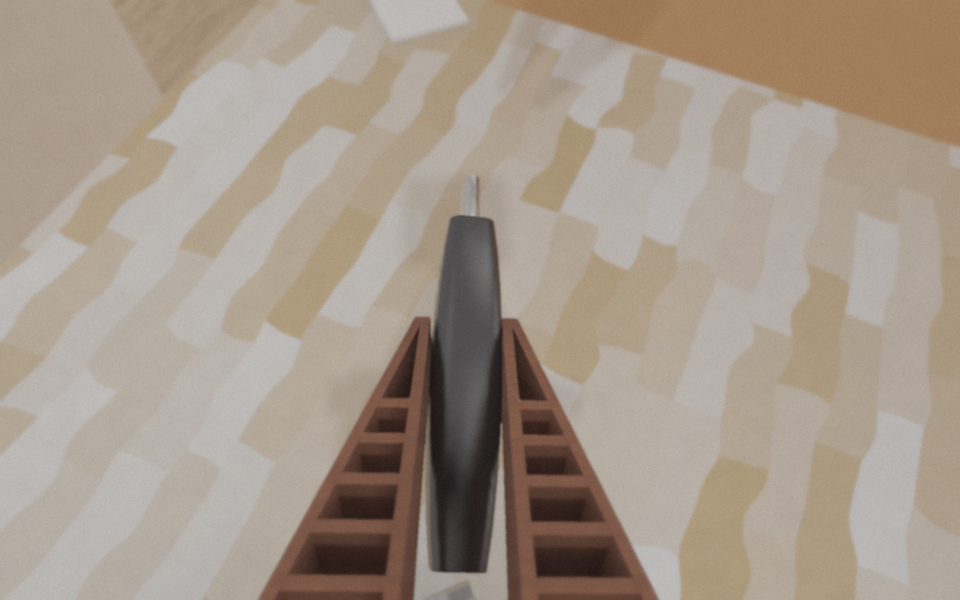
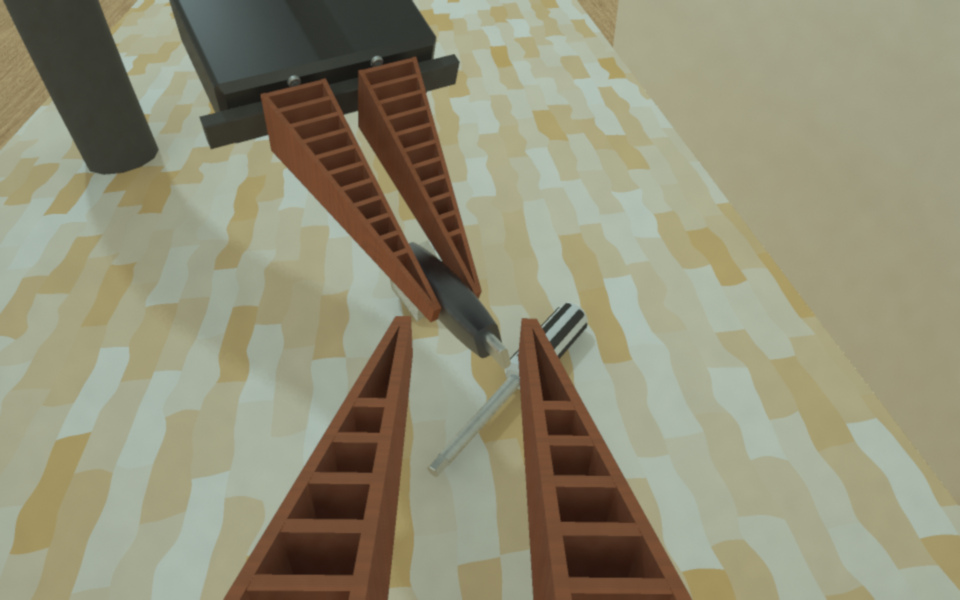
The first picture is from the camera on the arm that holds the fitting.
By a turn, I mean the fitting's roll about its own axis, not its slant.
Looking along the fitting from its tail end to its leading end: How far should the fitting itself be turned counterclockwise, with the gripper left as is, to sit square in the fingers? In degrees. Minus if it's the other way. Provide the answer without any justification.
7
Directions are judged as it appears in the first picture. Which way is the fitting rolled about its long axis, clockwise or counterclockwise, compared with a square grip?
clockwise
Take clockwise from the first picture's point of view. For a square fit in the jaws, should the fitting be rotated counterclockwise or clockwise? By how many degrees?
counterclockwise, 7 degrees
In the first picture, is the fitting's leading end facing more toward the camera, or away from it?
away
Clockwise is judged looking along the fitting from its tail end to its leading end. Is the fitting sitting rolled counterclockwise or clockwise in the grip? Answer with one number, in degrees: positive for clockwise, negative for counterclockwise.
7
